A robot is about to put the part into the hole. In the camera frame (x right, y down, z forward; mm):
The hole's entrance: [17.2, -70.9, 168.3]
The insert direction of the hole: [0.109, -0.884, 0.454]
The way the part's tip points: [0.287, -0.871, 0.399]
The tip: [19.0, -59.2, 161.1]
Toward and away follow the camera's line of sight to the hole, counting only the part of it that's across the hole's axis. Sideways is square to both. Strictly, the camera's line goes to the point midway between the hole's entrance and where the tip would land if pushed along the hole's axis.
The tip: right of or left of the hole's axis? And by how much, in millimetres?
3.4 mm right

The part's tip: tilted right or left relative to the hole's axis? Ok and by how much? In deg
11° right

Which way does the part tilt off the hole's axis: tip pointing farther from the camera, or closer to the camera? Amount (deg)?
2° closer

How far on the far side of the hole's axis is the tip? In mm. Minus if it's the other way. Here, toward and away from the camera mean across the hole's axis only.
-0.9
